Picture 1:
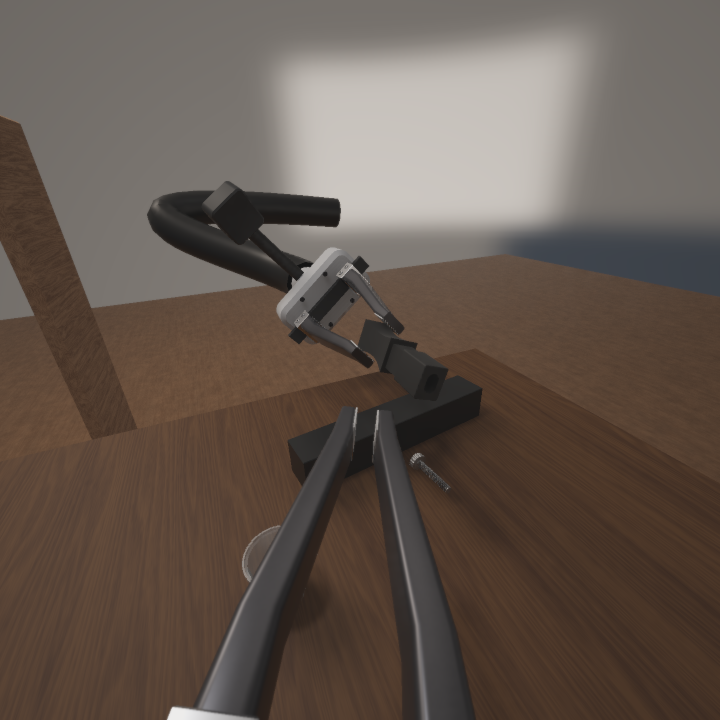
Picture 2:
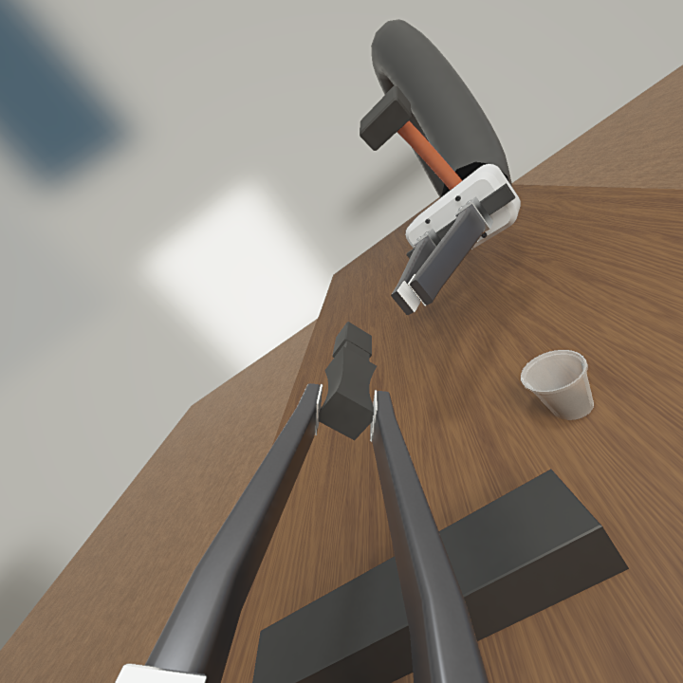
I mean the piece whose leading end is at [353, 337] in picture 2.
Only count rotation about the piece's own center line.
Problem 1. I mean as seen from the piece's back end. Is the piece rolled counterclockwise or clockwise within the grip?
clockwise
